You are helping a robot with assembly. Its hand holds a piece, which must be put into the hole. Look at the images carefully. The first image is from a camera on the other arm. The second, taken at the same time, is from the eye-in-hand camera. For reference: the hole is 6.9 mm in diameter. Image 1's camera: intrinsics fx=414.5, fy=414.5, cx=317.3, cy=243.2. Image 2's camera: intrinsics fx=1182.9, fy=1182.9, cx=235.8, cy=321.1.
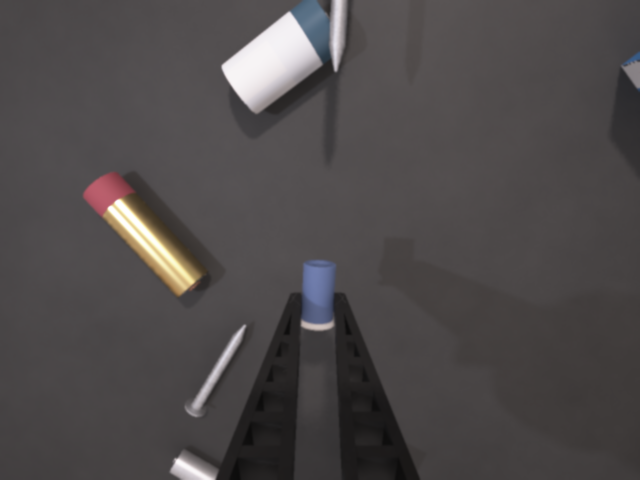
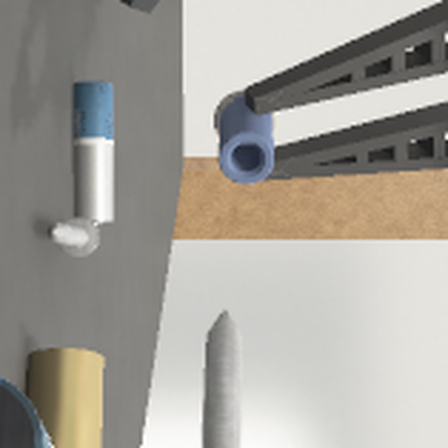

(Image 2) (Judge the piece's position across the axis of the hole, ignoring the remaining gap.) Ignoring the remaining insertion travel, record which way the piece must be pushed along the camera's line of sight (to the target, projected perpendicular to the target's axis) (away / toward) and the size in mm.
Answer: Away, 1.7 mm
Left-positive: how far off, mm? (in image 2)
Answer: 3.8 mm
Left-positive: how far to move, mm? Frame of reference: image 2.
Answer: -3.8 mm
